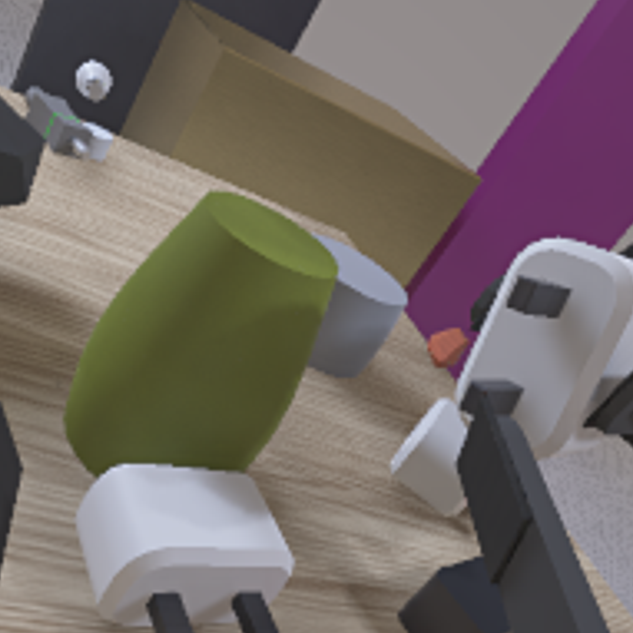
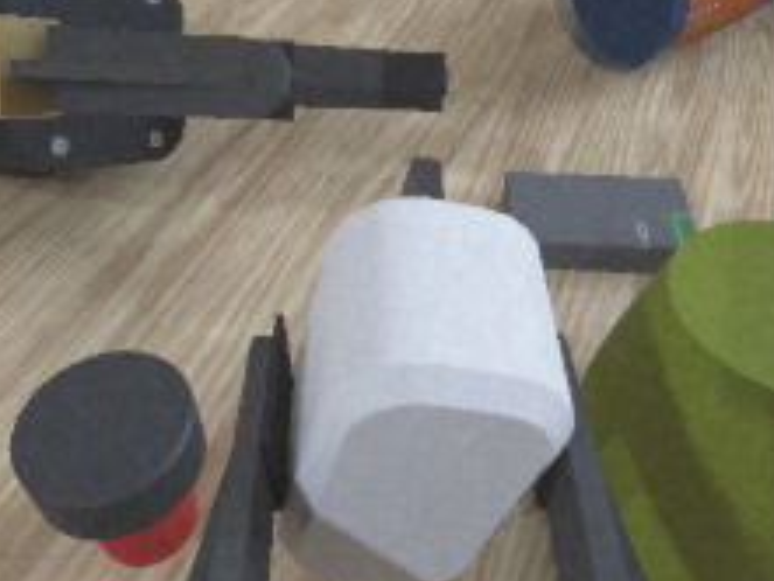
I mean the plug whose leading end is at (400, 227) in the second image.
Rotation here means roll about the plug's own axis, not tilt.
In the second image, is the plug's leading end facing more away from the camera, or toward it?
away

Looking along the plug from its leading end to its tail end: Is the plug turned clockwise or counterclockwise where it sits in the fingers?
counterclockwise

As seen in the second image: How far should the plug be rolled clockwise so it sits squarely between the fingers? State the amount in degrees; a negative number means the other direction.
-15
